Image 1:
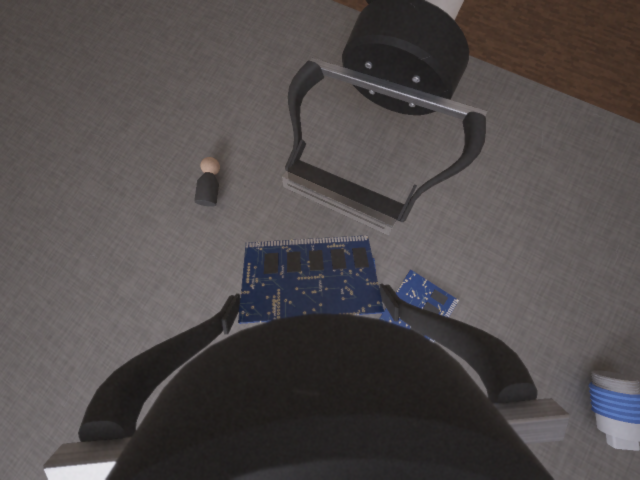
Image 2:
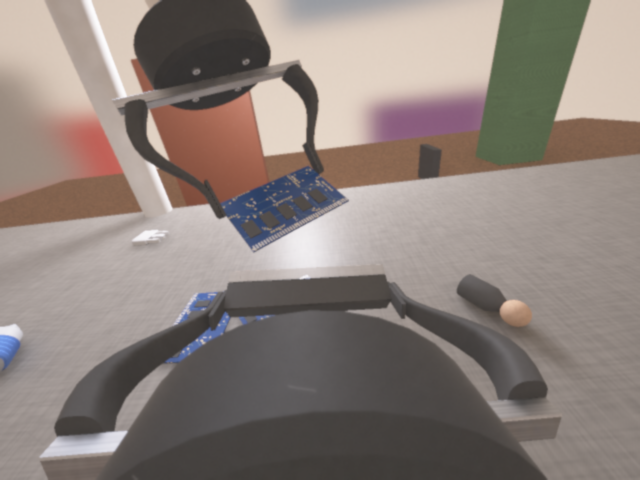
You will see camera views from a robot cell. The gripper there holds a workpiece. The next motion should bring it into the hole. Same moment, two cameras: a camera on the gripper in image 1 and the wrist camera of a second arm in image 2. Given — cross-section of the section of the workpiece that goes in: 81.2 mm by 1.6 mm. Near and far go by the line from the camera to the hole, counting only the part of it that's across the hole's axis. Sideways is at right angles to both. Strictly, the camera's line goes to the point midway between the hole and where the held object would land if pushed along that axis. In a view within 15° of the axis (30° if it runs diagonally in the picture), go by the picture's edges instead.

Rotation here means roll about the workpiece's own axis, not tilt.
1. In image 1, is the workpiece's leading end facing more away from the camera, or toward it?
away
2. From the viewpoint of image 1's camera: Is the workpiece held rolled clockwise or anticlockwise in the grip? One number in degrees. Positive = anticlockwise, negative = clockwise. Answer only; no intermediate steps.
0
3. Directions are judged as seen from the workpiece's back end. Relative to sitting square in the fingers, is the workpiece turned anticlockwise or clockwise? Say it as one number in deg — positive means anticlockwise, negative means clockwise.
0
